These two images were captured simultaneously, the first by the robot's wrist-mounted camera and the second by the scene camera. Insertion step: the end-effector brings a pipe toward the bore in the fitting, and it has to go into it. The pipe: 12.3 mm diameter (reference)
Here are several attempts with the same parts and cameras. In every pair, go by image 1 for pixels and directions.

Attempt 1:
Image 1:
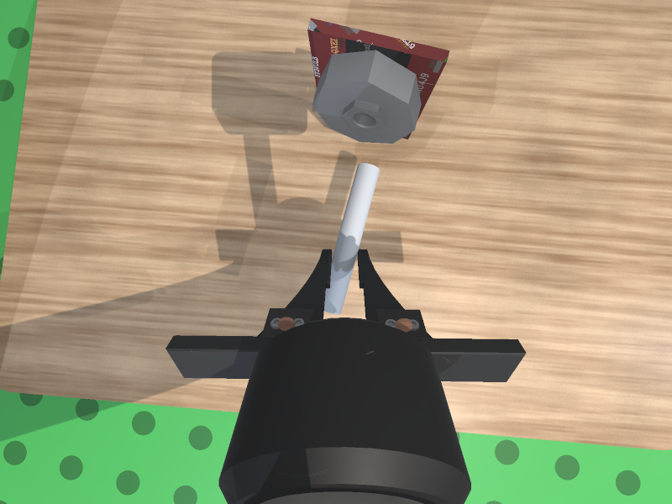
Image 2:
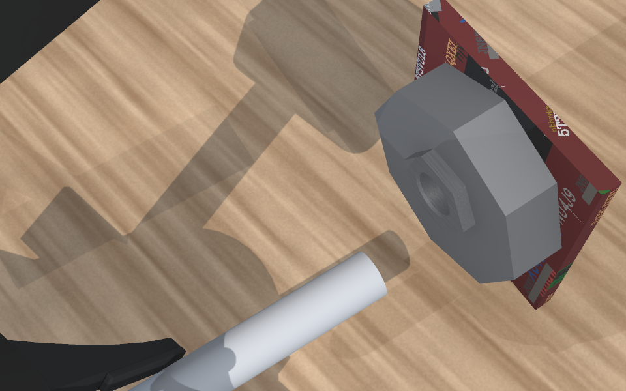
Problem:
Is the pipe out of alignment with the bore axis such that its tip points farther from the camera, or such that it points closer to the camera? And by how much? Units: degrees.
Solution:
Farther, 1 degree
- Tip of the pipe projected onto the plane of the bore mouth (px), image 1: (379, 124)

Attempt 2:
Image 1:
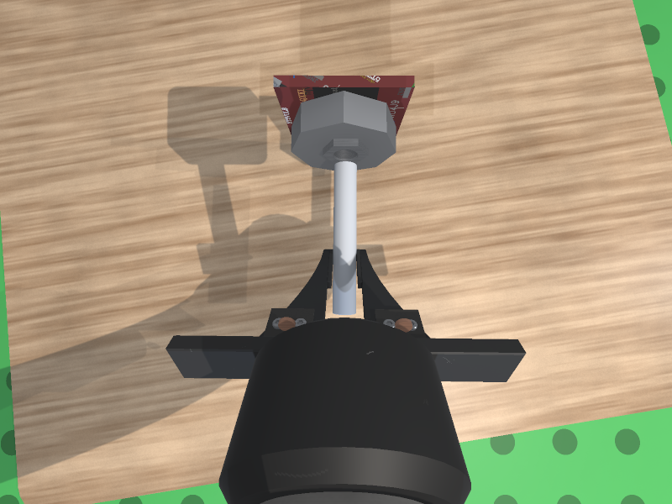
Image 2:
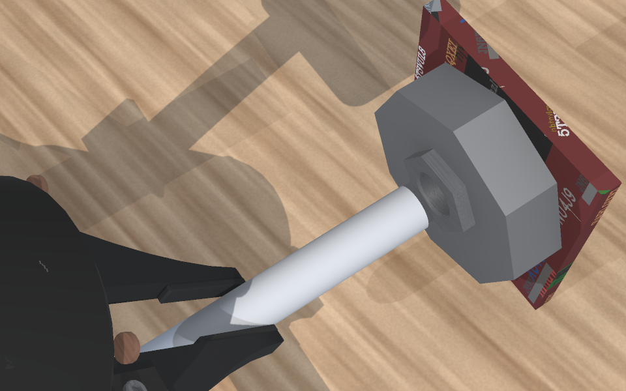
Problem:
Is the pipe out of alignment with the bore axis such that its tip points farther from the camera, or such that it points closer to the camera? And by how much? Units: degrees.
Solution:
0 degrees
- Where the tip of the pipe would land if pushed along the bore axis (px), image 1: (345, 155)
